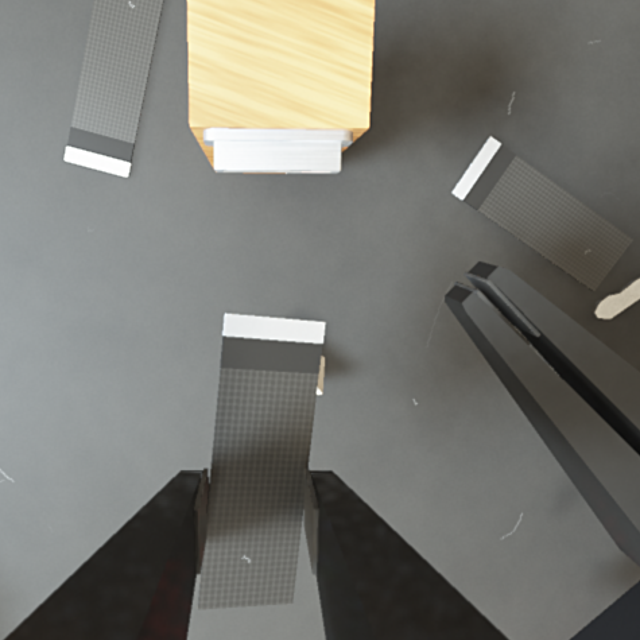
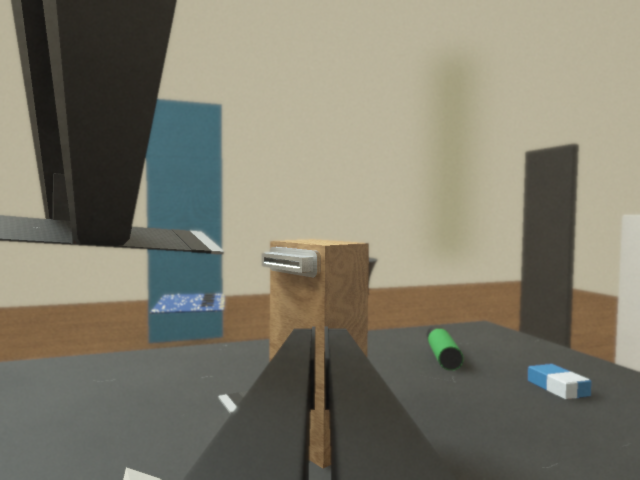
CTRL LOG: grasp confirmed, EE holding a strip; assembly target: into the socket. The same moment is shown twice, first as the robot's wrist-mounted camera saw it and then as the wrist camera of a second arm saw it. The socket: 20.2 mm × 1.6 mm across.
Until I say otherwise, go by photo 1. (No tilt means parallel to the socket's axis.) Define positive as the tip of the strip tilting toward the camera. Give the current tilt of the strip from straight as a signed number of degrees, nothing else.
-6

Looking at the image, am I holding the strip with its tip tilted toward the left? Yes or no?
No

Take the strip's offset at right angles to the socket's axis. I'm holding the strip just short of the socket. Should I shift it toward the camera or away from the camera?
I should shift it away from the camera.
